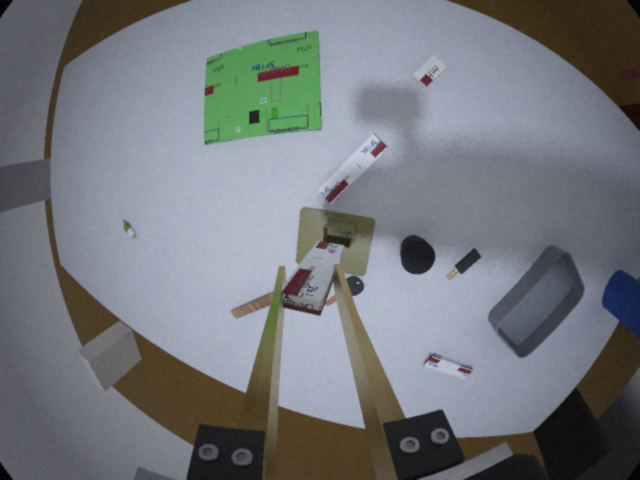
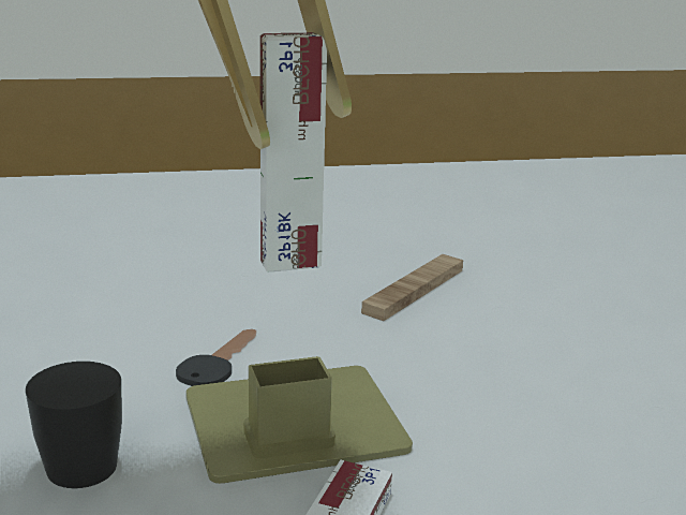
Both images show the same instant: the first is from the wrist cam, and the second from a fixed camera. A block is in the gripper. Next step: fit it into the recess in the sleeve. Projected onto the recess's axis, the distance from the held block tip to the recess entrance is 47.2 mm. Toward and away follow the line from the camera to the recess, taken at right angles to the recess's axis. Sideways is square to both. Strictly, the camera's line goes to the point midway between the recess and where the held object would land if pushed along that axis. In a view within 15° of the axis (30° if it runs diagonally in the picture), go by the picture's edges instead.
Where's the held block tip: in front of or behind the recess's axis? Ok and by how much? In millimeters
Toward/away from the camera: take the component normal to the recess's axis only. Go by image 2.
4.4 mm in front

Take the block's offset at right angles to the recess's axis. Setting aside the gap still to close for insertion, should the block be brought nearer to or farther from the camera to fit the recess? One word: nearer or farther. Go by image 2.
farther

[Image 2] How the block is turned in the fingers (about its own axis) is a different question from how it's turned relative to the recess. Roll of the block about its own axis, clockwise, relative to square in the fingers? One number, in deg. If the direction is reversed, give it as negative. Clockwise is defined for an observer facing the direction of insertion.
+7

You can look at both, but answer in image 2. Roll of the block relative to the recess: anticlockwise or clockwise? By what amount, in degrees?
0 deg

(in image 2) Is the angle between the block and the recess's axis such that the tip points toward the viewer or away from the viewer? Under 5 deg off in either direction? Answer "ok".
ok

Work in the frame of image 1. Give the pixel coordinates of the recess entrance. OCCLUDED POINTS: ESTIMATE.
[337, 237]

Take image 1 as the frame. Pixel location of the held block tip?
[330, 248]

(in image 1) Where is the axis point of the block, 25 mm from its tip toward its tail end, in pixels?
[324, 260]

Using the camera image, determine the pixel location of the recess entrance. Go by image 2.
[289, 371]

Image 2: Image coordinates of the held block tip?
[290, 265]

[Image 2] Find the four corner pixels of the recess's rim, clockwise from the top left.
[251, 366], [317, 357], [328, 377], [260, 386]

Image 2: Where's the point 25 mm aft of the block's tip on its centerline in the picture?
[291, 201]

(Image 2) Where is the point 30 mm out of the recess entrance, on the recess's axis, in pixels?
[290, 302]

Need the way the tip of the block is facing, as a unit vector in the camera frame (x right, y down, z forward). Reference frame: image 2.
[-0.03, 0.92, 0.40]

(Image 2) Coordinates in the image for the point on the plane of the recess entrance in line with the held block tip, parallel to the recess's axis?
[289, 377]

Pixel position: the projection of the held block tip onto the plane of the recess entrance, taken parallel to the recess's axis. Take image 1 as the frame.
[338, 233]
